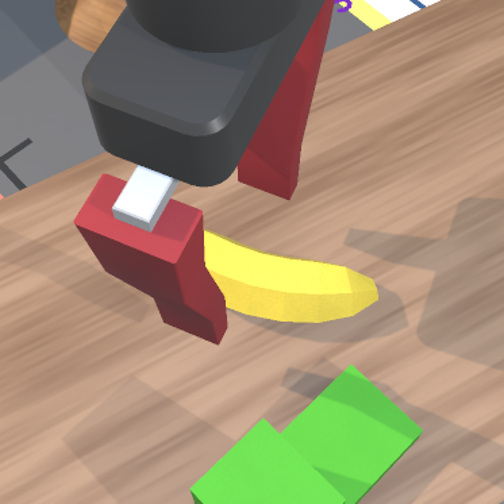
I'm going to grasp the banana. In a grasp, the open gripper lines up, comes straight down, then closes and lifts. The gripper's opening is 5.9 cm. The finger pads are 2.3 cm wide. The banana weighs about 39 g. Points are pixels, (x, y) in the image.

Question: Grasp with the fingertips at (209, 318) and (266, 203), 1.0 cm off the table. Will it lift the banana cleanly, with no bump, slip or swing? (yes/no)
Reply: yes
